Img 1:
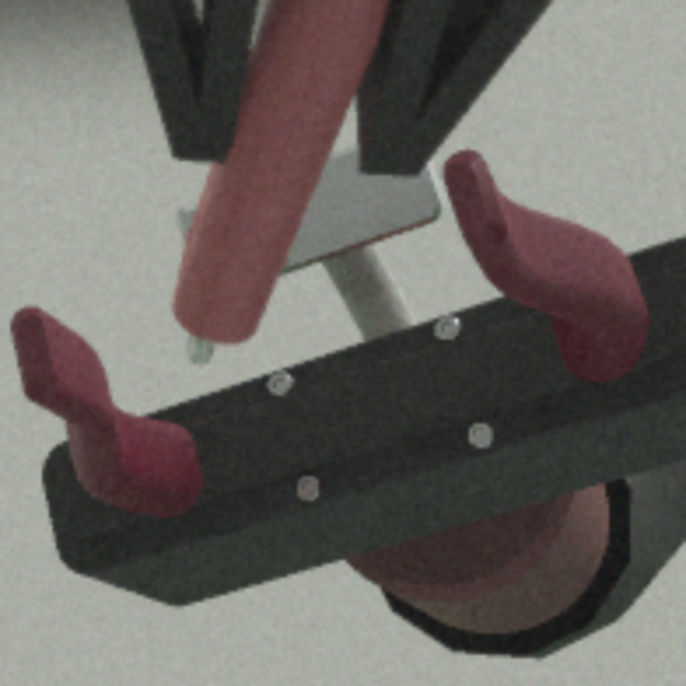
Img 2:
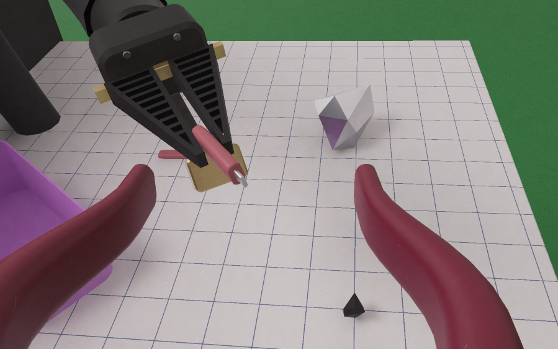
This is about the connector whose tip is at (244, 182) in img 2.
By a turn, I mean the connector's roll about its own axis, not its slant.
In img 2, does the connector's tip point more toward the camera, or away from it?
toward

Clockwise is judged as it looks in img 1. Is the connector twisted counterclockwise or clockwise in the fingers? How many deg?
clockwise, 8 degrees
